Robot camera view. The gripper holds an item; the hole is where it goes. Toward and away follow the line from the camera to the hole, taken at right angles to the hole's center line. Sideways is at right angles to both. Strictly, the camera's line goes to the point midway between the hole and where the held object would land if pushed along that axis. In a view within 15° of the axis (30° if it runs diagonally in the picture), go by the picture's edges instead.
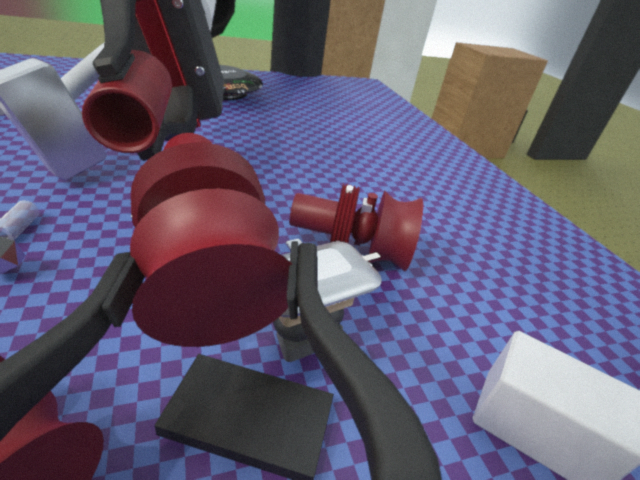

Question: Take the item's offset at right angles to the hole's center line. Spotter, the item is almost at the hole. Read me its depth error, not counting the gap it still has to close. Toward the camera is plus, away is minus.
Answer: -1.7 mm

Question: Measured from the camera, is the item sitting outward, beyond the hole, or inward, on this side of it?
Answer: Outward

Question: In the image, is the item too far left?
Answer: No

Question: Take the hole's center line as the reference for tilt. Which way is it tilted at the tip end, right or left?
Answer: left
